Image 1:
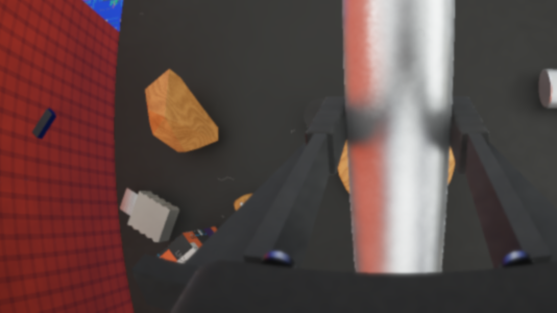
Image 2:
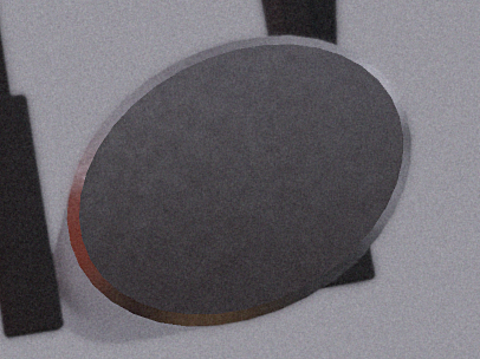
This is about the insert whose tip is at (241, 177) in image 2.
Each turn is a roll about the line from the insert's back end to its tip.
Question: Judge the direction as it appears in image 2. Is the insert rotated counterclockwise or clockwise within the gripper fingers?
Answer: Counterclockwise
